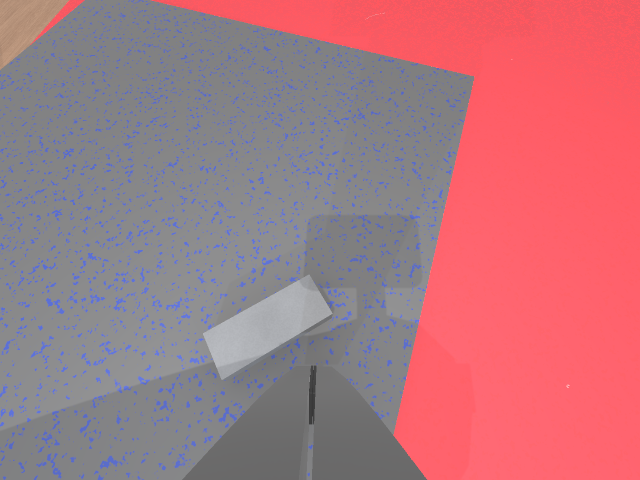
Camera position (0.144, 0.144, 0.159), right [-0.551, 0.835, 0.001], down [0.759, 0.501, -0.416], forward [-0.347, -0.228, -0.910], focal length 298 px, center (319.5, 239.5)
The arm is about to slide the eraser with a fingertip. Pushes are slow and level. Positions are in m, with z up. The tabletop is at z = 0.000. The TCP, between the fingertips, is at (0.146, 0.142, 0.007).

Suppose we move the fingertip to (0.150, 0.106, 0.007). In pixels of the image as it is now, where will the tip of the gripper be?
(246, 340)

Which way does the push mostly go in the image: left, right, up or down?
left

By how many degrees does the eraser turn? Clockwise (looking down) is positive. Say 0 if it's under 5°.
30

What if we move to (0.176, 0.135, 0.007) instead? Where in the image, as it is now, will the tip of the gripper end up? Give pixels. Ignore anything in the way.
(261, 431)
